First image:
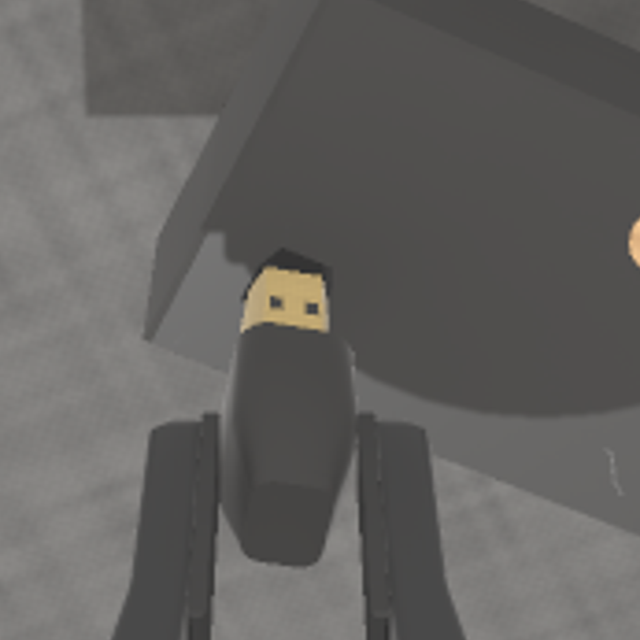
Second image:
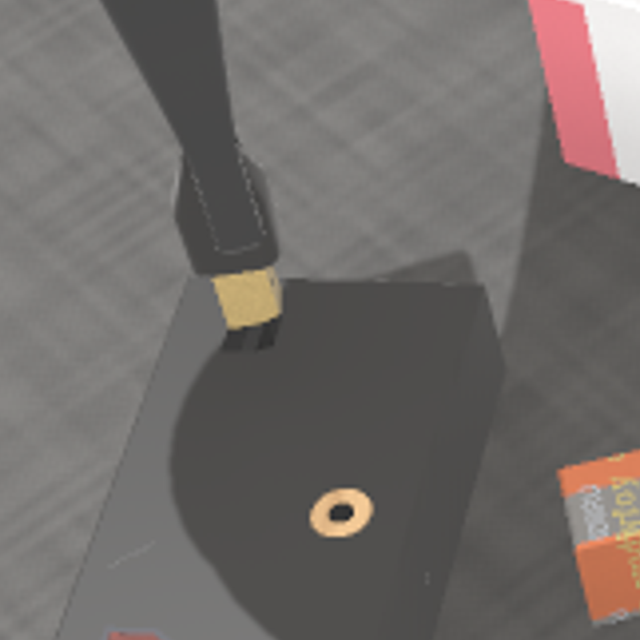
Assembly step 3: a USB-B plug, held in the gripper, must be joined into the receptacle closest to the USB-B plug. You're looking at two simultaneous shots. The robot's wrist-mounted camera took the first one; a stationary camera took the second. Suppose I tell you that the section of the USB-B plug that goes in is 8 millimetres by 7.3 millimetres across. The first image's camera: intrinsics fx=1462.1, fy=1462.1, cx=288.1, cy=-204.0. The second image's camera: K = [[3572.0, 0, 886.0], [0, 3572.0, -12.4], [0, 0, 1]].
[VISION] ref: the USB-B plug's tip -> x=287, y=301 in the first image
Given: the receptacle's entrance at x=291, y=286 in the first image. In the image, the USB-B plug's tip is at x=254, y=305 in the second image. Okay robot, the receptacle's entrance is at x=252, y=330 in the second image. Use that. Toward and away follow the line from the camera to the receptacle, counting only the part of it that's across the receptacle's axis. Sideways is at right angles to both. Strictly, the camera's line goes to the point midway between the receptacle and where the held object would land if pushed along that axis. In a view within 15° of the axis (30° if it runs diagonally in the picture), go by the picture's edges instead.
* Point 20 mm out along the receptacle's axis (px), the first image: x=292, y=422
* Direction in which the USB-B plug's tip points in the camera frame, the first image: [0.00, -0.29, 0.96]
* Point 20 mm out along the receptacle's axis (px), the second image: x=221, y=235
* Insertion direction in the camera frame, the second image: [0.10, 0.74, 0.67]
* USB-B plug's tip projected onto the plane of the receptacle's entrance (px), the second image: x=261, y=325
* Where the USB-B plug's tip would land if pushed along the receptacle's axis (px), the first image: x=287, y=275
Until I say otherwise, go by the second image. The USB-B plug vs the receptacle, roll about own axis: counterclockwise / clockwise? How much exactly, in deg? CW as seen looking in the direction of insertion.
14.3° counterclockwise
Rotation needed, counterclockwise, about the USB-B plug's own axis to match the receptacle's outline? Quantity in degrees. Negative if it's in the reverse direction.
-14.3
